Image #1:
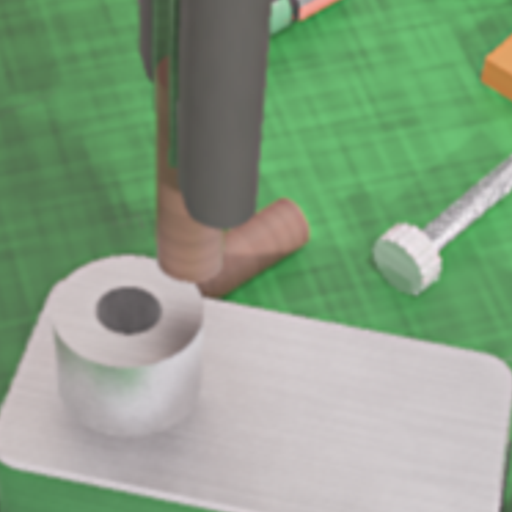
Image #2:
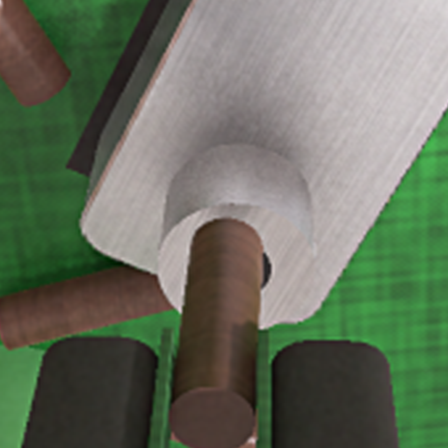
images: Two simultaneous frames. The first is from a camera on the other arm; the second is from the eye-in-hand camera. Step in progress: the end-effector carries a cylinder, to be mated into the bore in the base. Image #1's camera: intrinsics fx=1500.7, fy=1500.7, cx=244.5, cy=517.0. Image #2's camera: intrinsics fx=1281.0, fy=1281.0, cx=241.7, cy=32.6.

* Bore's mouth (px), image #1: (128, 310)
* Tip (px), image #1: (189, 259)
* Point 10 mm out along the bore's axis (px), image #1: (127, 260)
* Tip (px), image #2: (226, 247)
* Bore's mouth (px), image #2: (236, 269)
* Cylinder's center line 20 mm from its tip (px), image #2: (218, 348)
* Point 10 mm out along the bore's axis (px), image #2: (234, 315)
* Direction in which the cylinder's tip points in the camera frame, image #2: [0.04, -0.44, 0.90]
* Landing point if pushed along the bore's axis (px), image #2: (228, 214)
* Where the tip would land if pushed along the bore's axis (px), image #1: (188, 296)
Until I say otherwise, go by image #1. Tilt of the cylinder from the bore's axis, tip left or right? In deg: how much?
0 deg
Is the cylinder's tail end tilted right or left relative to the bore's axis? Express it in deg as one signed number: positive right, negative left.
0
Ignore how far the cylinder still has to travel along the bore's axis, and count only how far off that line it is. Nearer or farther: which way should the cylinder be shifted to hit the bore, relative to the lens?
Nearer
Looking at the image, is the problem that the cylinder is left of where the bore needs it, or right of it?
It's right of it.
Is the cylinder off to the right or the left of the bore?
It's off to the right.
